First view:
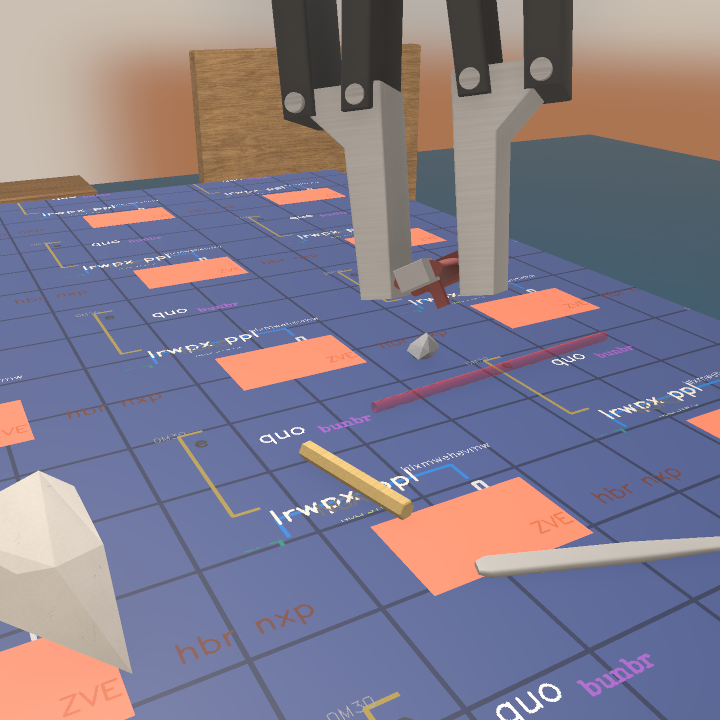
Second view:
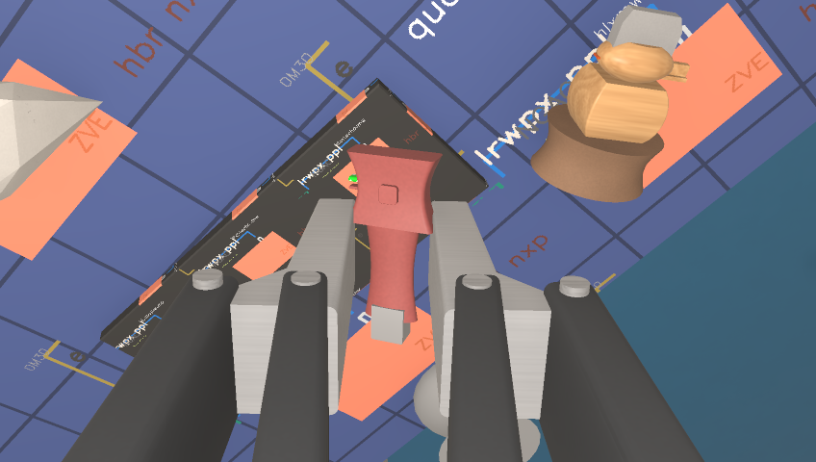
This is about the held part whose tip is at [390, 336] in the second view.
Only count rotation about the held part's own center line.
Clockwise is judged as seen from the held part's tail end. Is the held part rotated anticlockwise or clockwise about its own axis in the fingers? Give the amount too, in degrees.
19.7° clockwise

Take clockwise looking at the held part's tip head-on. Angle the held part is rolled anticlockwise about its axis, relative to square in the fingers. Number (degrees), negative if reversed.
19.7

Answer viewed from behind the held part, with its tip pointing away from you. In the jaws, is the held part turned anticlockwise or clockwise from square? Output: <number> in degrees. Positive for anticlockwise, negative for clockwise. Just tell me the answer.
-19.7

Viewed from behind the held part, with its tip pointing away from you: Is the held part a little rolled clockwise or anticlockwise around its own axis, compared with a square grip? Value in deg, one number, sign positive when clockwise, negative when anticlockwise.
19.7
